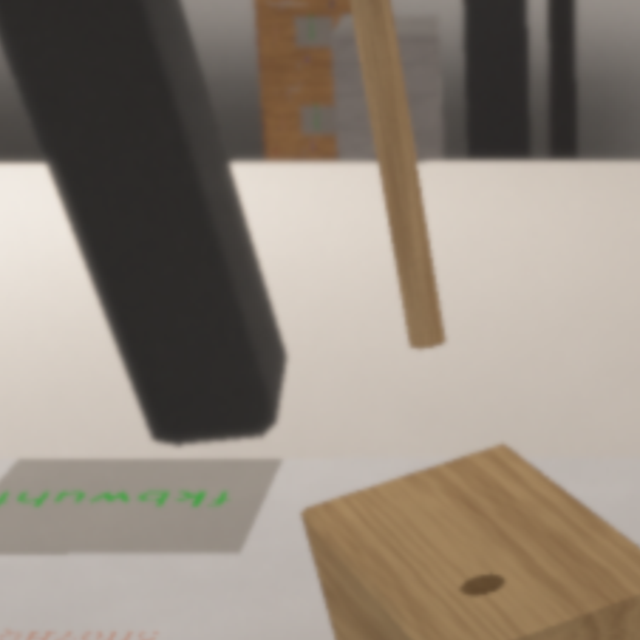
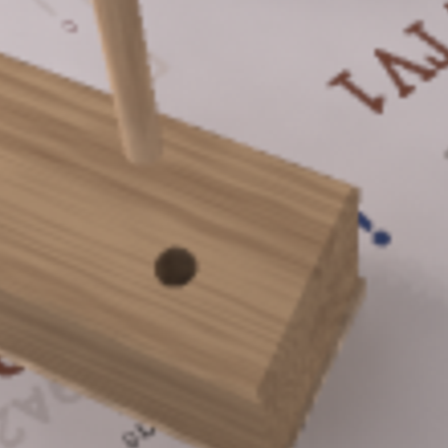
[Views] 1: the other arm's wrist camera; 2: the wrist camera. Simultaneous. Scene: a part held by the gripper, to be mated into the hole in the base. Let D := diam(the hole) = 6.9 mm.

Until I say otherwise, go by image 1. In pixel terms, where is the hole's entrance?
[482, 584]
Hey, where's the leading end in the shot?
[427, 342]
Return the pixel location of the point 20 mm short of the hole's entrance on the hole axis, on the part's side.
[455, 462]
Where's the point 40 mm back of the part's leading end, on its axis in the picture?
[378, 47]
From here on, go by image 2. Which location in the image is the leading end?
[143, 149]
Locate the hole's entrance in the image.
[175, 267]
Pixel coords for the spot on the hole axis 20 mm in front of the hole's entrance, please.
[160, 210]
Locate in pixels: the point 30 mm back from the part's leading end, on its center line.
[117, 9]
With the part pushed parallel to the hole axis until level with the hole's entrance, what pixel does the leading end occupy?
[175, 267]
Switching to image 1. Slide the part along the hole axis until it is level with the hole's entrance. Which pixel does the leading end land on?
[482, 585]
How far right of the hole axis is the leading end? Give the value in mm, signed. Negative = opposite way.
-0.1
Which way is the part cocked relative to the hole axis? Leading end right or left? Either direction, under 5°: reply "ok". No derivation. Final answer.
ok
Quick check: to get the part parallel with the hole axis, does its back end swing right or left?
Left
